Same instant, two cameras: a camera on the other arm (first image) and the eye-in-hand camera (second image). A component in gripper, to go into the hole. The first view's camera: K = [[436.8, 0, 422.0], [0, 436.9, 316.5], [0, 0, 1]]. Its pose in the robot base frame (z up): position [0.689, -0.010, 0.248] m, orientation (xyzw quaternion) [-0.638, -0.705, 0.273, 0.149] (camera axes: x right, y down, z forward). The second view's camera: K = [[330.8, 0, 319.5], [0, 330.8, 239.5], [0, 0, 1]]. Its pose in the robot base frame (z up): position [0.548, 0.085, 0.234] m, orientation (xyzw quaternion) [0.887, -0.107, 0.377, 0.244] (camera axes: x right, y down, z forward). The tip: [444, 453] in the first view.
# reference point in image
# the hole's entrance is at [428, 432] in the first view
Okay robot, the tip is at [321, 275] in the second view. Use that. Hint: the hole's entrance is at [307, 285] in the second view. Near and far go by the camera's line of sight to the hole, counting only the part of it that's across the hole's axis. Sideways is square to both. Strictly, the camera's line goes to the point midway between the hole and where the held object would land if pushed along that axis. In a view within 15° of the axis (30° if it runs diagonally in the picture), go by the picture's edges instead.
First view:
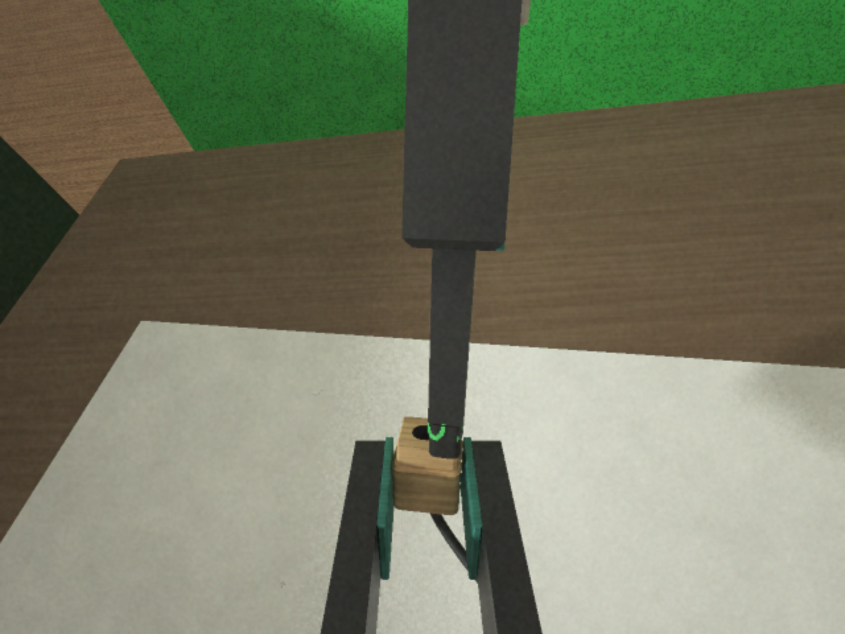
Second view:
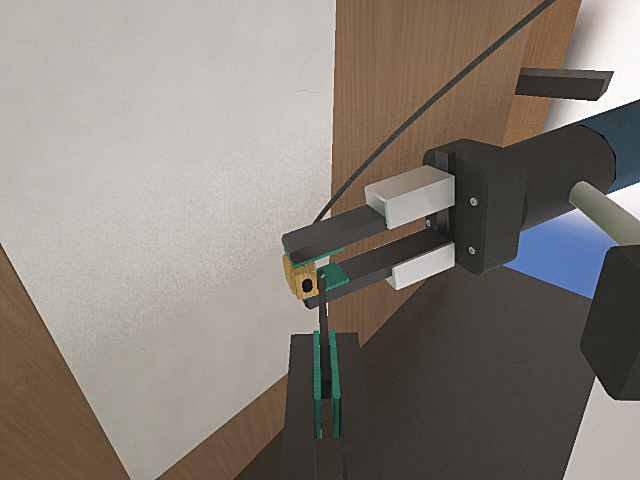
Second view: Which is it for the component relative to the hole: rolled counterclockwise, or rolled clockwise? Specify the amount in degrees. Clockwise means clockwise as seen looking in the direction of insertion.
Clockwise, 4°
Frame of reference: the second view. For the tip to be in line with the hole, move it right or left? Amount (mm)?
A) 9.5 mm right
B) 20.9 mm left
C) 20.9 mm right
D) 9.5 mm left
D
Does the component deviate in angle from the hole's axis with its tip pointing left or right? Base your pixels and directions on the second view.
Right
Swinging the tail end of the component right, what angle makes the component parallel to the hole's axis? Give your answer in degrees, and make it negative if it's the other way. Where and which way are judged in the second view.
16
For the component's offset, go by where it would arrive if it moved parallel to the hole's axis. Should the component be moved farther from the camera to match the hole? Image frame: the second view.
Yes
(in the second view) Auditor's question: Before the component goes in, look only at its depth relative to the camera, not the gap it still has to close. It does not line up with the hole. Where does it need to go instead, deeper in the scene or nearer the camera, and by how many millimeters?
Deeper in the scene, 2.3 mm
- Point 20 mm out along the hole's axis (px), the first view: [429, 374]
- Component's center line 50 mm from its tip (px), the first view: [453, 263]
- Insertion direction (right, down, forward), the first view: [0.00, 0.89, 0.46]
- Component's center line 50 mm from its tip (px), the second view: [324, 344]
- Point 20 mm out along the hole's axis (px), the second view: [318, 307]
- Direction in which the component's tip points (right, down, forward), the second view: [-0.02, -0.48, 0.87]
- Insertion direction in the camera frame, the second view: [-0.31, -0.43, 0.84]
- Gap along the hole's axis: 0.9 mm
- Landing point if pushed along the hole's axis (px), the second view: [320, 274]
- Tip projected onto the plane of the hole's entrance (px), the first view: [444, 456]
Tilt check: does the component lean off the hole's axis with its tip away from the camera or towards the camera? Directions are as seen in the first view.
Towards
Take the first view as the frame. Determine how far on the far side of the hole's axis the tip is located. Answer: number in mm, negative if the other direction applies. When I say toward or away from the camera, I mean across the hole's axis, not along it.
-8.7
